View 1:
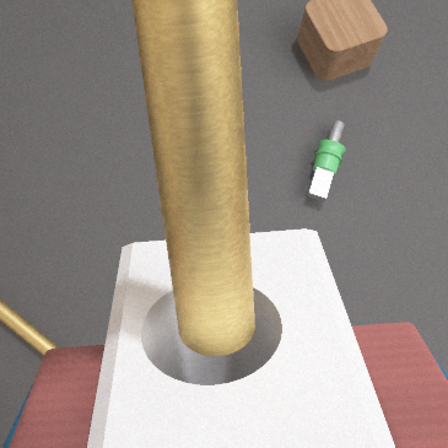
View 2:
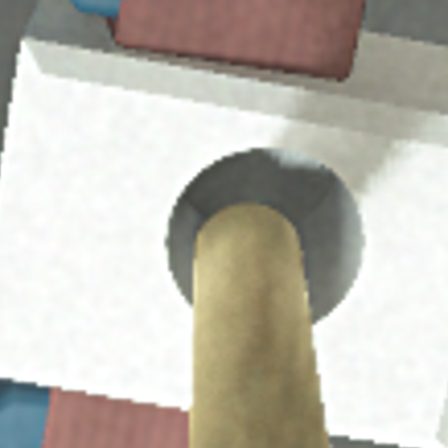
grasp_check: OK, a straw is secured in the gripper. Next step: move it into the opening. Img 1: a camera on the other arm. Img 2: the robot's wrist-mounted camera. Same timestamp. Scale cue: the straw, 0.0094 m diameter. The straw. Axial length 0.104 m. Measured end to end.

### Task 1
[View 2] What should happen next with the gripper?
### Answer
It's lined up and straight, so guide it straight in.
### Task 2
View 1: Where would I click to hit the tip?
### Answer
(216, 325)
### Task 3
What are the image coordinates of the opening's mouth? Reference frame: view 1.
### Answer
(211, 325)
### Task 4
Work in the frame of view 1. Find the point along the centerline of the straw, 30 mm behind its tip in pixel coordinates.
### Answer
(194, 98)
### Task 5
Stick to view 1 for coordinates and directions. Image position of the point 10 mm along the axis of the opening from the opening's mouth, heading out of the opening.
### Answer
(204, 263)
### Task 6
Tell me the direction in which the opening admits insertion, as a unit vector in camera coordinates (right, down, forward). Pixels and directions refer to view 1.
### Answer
[0.09, 0.89, 0.45]
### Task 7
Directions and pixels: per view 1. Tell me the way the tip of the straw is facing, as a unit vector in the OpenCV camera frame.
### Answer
[0.09, 0.89, 0.45]
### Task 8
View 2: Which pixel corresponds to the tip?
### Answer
(247, 254)
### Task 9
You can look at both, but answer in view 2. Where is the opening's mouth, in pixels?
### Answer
(265, 243)
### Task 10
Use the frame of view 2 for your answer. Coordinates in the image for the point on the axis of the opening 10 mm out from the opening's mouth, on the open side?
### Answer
(269, 281)
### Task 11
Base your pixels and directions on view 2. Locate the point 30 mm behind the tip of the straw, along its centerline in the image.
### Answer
(255, 387)
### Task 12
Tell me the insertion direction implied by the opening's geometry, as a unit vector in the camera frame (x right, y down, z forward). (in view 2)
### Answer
[-0.01, -0.26, 0.96]
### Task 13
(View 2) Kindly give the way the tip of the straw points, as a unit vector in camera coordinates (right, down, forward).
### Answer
[-0.01, -0.26, 0.96]
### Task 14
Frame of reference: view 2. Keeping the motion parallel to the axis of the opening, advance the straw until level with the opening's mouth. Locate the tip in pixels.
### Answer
(247, 248)
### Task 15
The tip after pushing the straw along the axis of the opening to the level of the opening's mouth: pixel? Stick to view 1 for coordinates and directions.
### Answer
(217, 334)
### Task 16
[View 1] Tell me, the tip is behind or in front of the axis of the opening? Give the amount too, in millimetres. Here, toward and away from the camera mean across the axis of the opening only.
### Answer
In front, 1.5 mm
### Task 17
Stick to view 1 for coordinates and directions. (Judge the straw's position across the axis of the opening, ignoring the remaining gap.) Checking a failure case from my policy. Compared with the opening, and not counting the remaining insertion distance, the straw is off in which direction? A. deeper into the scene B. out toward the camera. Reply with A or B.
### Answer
B
